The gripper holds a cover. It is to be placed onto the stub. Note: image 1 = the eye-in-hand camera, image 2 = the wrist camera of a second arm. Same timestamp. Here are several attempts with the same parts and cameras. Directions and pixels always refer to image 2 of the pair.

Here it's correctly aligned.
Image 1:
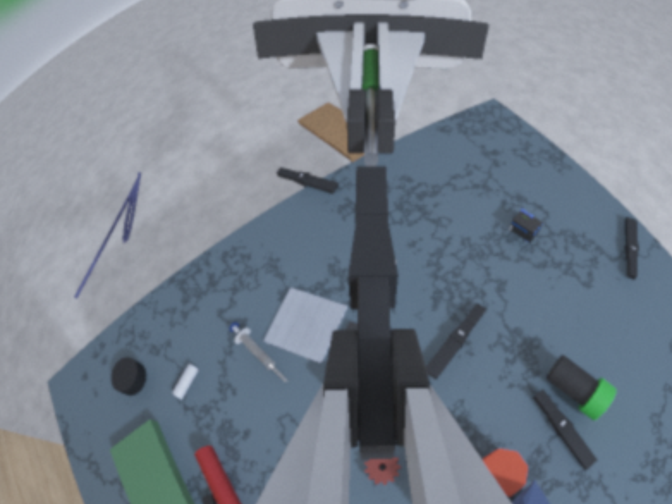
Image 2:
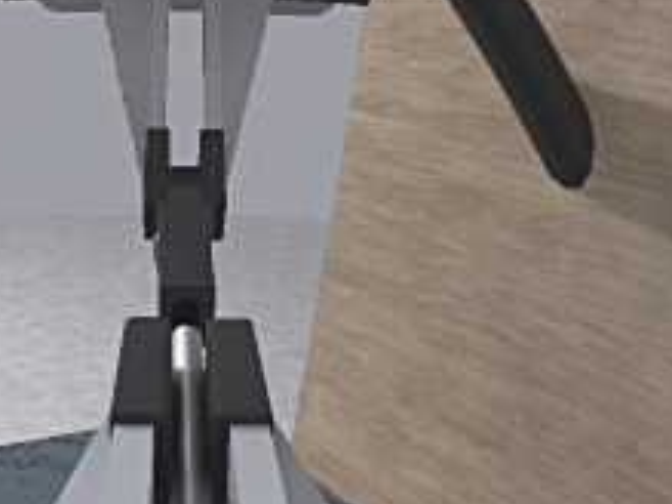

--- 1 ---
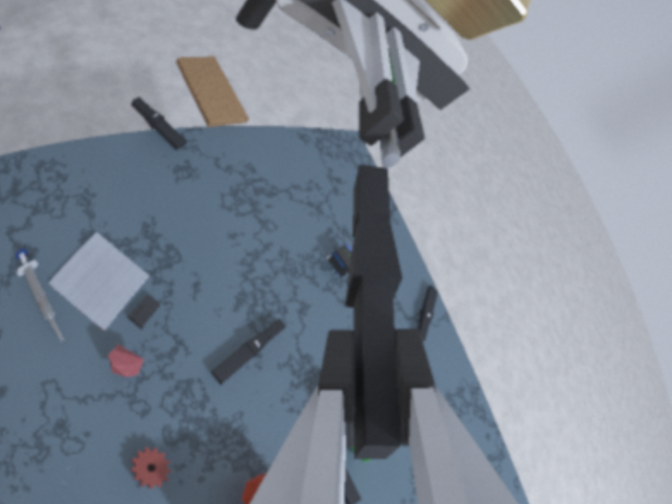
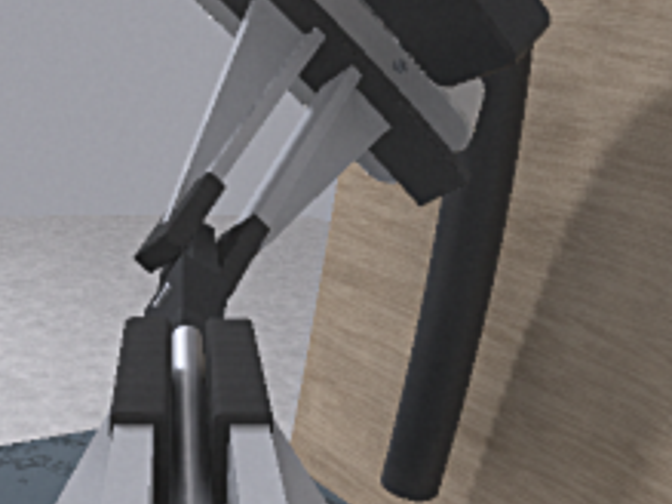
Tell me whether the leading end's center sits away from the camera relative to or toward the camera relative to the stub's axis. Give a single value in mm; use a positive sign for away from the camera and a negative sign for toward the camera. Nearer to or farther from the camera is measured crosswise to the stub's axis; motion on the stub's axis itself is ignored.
+9.2

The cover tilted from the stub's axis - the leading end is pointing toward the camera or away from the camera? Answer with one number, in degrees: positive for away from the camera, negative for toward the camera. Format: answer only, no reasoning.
-1.5

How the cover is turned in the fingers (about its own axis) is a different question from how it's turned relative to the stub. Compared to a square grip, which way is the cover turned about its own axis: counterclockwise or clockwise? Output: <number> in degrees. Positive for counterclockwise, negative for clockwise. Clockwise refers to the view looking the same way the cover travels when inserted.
-10.8

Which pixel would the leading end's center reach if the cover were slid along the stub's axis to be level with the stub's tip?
[185, 399]

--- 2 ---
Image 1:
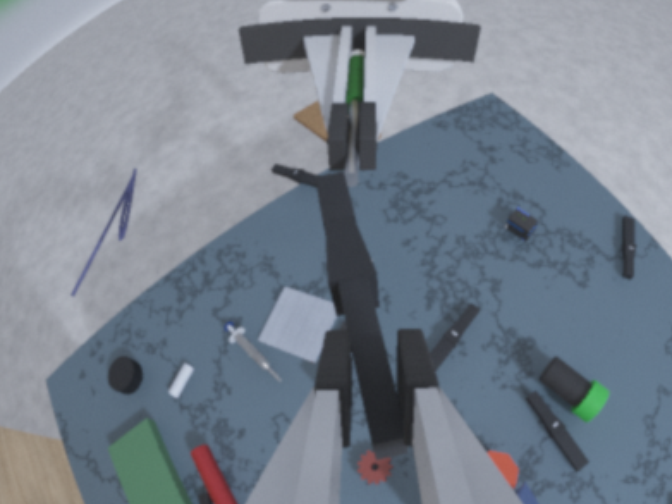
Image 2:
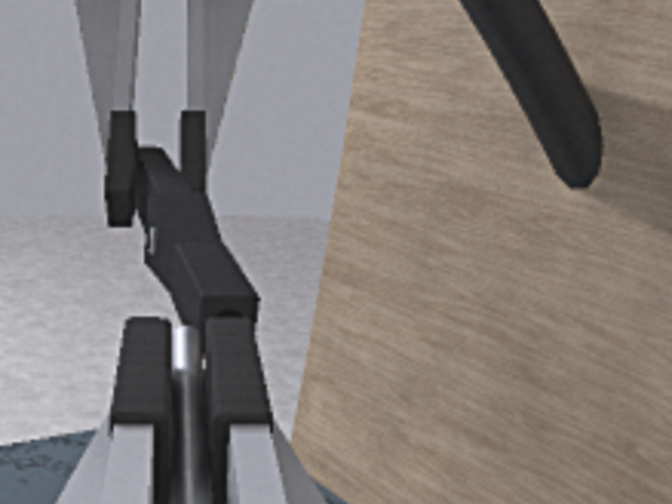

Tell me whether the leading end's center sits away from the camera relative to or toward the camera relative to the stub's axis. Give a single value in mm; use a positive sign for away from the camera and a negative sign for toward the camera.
-0.2

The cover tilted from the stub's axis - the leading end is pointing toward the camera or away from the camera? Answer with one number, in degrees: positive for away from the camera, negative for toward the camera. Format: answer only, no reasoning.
+5.1

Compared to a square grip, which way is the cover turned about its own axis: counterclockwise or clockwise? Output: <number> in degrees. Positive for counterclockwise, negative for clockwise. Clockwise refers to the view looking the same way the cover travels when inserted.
+3.9

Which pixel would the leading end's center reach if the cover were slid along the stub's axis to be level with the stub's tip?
[229, 340]

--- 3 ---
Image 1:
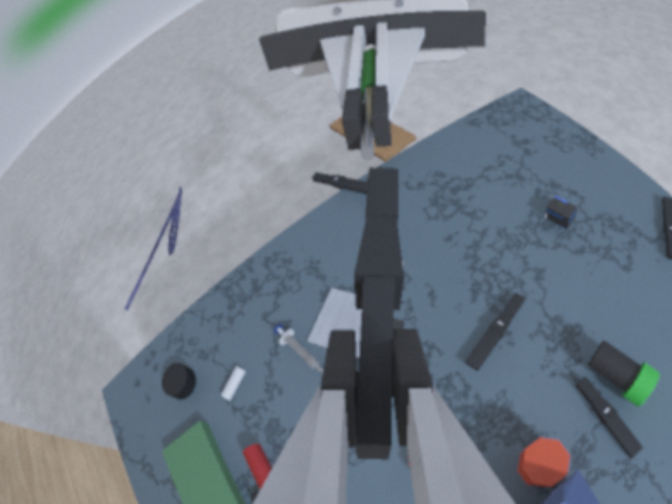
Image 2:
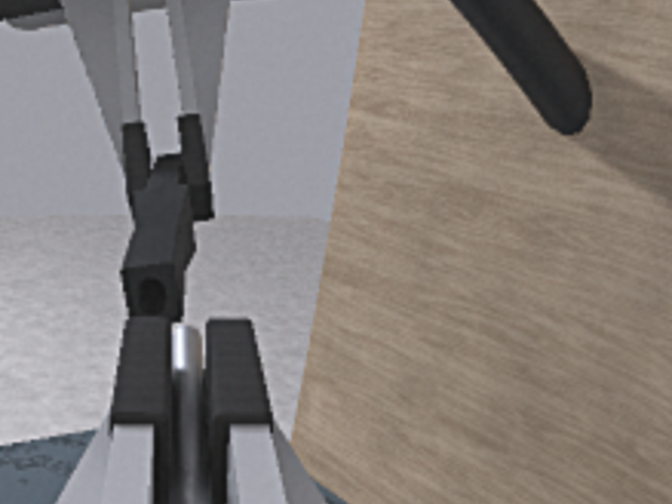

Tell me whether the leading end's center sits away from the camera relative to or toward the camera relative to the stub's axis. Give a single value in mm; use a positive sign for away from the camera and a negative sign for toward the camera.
-0.8

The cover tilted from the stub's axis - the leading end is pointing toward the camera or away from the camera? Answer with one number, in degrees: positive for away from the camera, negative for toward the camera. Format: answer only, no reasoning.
+0.8

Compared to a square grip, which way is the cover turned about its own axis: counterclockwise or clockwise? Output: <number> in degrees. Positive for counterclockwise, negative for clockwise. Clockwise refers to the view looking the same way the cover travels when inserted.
0.0

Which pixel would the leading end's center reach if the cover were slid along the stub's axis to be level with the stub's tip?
[147, 339]

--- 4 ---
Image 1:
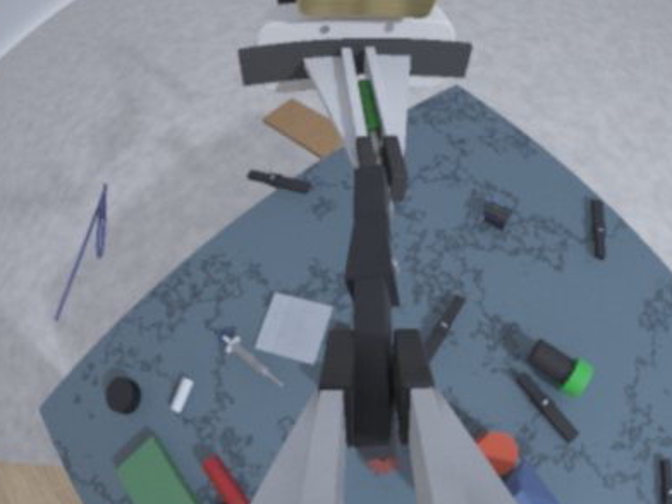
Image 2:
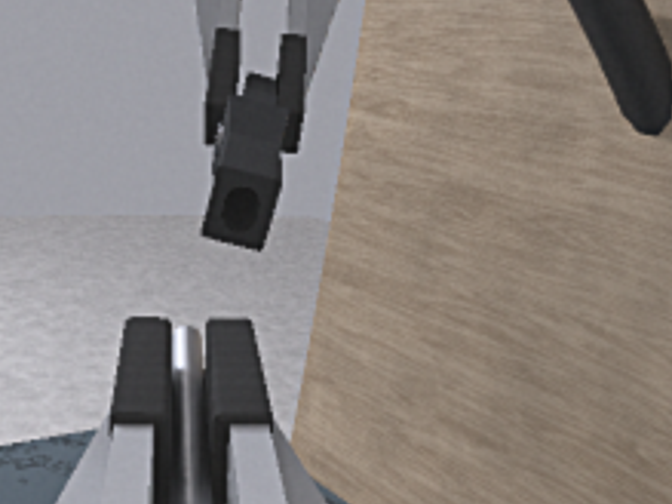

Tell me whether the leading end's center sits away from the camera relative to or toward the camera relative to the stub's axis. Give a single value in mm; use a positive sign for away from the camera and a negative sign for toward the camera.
-19.3

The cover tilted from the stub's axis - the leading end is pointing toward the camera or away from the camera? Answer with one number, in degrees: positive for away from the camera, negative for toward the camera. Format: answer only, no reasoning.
+2.8

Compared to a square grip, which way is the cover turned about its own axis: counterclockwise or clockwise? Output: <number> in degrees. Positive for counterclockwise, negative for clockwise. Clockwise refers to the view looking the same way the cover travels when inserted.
+10.0

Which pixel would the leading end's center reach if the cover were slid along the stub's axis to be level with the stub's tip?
[241, 212]
